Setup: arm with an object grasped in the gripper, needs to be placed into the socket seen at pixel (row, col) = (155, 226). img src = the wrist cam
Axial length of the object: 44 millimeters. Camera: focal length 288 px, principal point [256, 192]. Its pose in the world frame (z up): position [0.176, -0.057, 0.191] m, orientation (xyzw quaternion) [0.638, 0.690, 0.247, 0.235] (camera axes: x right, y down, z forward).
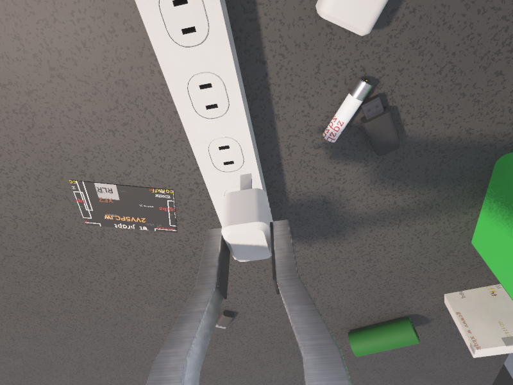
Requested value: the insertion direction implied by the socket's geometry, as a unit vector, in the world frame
[0.00, 0.00, -1.00]

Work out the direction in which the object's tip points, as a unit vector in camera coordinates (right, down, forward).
[-0.04, -0.72, 0.69]

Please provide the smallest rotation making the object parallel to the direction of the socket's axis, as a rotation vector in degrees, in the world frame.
[3, -6, 0]

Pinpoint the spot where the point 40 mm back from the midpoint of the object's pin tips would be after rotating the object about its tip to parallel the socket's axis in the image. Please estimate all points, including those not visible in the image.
[245, 234]

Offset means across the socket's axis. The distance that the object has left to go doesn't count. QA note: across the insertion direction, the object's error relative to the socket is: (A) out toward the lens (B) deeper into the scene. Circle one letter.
A

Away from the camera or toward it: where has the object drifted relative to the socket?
Toward it

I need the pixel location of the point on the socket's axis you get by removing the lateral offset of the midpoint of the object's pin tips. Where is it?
[220, 189]

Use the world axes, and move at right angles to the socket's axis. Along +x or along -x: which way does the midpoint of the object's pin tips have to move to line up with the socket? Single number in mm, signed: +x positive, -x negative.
6.6

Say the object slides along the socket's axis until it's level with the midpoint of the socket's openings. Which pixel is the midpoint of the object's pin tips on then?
[250, 148]

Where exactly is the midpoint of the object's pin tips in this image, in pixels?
[248, 182]

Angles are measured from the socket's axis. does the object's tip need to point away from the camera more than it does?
yes

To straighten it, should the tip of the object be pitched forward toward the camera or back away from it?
The tip should be pitched back away from the camera.

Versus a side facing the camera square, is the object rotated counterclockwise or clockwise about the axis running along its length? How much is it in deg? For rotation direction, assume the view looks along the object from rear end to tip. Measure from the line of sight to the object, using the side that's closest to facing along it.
counterclockwise, 11°

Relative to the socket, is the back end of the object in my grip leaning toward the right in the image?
Yes
